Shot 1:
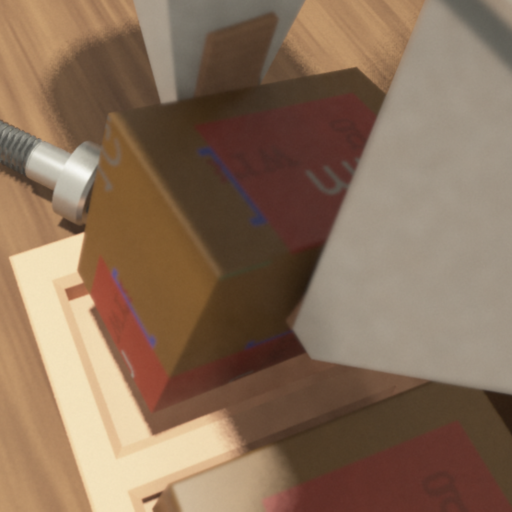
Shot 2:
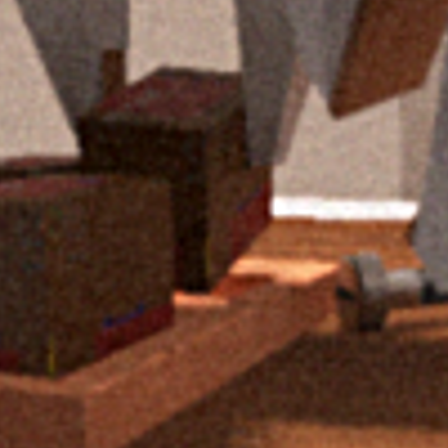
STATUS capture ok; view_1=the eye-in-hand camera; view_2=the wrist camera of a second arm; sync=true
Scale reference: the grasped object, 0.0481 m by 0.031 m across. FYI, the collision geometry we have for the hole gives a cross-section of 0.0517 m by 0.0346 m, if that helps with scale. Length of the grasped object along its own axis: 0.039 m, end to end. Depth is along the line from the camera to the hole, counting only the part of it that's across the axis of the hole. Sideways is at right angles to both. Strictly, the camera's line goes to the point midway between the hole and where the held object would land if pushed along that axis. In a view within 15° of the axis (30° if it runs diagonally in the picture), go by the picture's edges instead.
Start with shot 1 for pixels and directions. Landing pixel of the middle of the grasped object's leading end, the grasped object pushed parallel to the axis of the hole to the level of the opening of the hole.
[215, 316]

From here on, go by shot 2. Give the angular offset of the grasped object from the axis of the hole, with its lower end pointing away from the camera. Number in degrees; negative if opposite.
15

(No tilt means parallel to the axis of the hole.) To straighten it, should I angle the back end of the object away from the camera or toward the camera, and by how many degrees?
Away from the camera, 15 degrees

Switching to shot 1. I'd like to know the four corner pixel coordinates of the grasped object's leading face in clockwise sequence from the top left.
[79, 272], [275, 216], [363, 328], [151, 411]

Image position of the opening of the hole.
[210, 317]

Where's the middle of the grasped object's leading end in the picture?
[222, 300]

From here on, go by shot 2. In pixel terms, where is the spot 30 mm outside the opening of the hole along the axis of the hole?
[182, 160]

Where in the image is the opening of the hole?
[186, 281]

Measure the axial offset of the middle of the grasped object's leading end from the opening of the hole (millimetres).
8.5 mm

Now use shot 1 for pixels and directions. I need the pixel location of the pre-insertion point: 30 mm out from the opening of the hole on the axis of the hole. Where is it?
[236, 252]

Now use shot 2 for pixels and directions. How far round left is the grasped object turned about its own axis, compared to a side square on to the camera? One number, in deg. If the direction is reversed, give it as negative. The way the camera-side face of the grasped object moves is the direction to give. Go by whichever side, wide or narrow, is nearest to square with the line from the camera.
22

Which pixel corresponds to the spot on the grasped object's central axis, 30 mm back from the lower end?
[182, 131]

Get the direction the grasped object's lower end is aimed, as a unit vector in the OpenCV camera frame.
[0.02, 0.94, 0.34]

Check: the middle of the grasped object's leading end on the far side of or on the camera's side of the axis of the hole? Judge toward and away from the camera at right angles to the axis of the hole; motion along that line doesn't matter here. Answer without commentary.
Camera's side

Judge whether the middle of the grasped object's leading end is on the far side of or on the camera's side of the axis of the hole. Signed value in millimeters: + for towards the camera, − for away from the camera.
1.0

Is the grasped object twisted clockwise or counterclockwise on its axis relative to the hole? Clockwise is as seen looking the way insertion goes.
Counterclockwise

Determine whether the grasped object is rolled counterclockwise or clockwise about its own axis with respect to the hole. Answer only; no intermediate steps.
Counterclockwise

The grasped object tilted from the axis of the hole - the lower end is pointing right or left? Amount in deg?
Left, 1°

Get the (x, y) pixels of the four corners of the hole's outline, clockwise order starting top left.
[71, 297], [170, 261], [288, 267], [205, 307]

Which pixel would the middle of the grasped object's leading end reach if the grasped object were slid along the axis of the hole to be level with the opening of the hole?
[183, 282]

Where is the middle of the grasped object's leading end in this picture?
[182, 248]

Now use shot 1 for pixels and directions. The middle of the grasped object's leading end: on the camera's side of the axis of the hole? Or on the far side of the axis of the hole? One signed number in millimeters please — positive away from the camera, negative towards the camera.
0.8

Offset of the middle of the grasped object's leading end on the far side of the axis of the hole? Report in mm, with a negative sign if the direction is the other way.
0.8

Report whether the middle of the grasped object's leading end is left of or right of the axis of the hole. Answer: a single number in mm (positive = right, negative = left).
0.9

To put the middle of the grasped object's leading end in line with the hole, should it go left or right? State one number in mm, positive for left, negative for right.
0.9
